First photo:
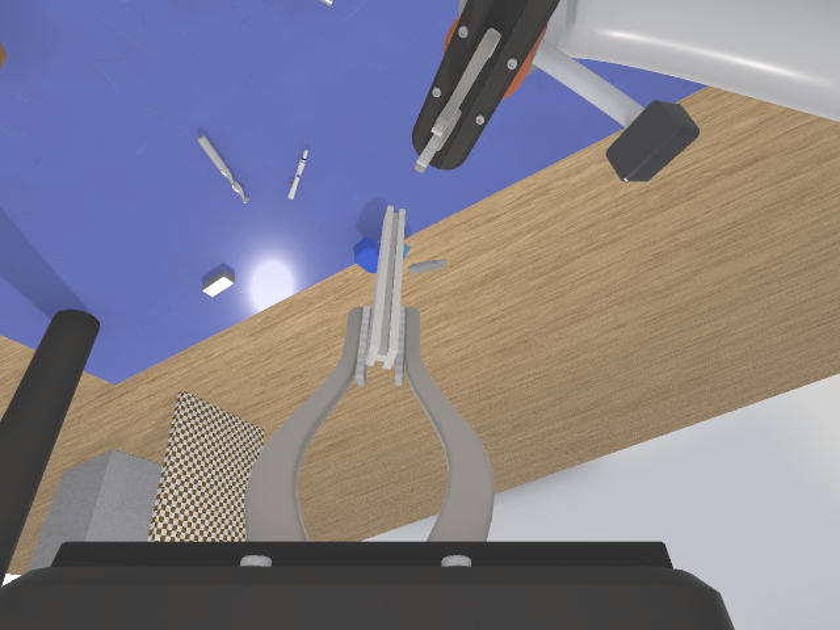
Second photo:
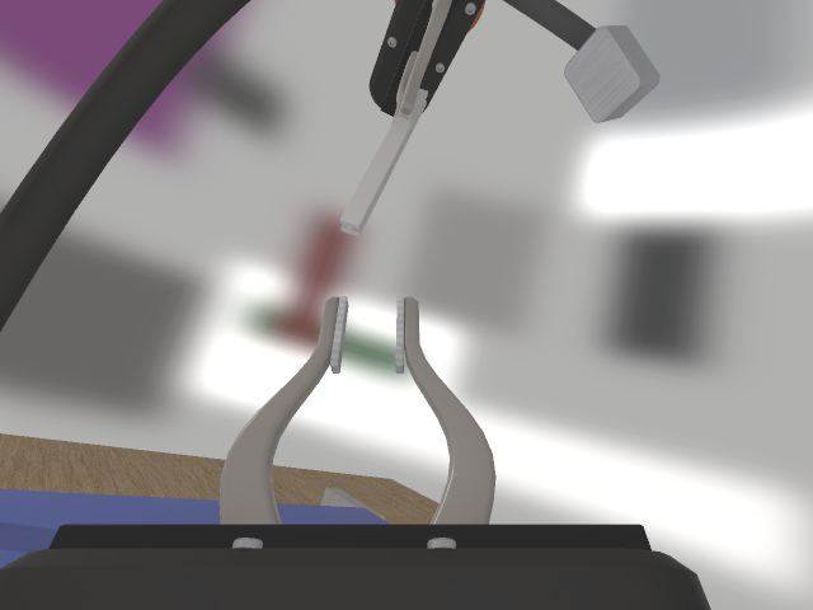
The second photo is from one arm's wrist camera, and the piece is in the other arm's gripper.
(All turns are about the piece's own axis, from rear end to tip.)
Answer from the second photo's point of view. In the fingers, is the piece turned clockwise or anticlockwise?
anticlockwise
